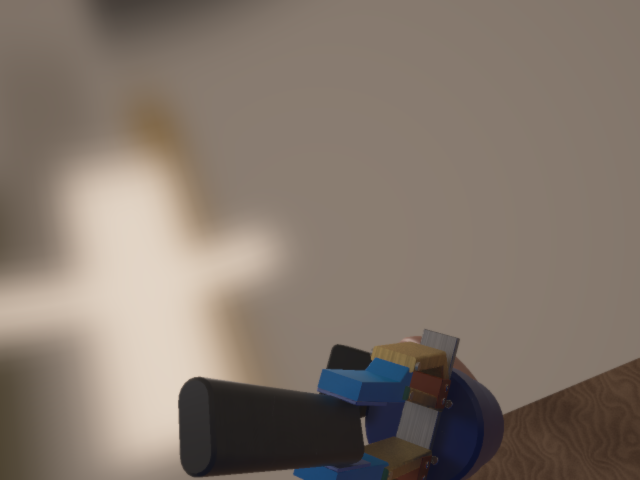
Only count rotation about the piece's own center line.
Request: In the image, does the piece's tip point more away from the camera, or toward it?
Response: Toward

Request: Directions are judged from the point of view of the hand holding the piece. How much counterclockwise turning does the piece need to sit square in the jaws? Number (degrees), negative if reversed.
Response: 27

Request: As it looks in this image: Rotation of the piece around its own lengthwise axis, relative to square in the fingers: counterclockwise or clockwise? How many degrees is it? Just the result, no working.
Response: Counterclockwise, 27°

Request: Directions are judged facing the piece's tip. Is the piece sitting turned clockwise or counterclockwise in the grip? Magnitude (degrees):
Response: Counterclockwise, 27°

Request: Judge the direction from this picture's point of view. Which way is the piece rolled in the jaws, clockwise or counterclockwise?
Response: Counterclockwise
